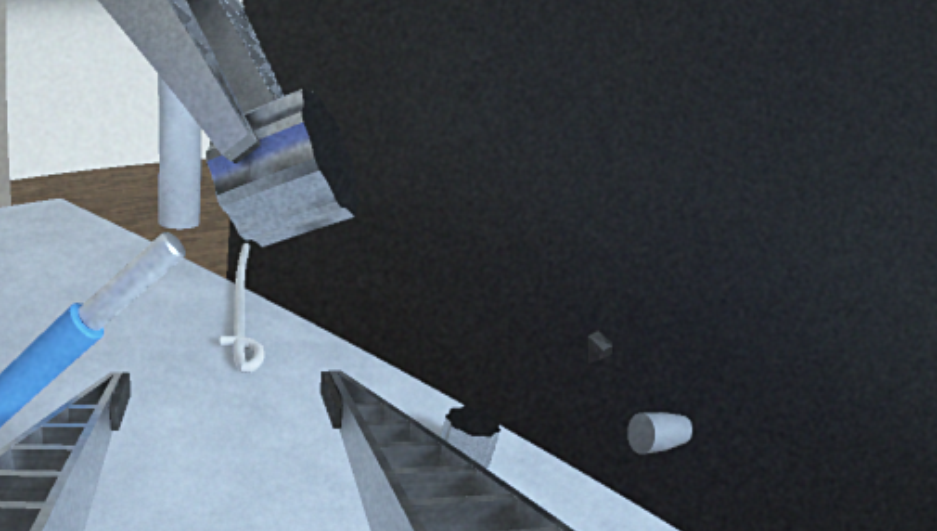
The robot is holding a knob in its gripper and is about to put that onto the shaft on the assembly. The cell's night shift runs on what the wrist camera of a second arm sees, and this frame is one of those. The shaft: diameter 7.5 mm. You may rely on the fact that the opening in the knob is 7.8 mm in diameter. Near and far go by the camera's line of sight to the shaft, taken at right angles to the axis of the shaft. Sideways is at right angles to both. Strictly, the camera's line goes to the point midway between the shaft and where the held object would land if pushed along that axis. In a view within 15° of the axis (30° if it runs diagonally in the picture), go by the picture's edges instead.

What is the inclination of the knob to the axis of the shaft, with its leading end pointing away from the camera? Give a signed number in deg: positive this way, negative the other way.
12
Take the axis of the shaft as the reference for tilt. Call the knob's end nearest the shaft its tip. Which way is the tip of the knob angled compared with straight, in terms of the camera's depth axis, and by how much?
Away from the camera, 12°
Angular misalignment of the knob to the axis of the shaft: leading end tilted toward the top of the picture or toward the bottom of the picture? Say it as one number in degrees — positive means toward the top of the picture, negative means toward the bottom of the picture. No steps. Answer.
17
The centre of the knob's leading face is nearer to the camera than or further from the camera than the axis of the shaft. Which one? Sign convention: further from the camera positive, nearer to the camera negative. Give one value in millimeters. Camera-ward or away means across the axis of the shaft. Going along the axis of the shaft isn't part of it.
4.2
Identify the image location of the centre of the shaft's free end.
(175, 243)
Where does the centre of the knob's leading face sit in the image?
(241, 185)
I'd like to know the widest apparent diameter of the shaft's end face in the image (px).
28 px
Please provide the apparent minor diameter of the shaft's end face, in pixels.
9 px
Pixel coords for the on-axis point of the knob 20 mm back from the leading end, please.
(321, 155)
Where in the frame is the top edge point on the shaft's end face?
(166, 232)
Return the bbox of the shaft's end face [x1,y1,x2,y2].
[165, 232, 185, 254]
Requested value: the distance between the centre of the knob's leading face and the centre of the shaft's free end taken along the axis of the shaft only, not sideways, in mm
19.5 mm
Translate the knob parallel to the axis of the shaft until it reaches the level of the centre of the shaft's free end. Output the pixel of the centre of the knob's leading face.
(178, 237)
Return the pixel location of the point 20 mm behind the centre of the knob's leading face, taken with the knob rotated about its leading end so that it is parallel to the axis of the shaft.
(310, 130)
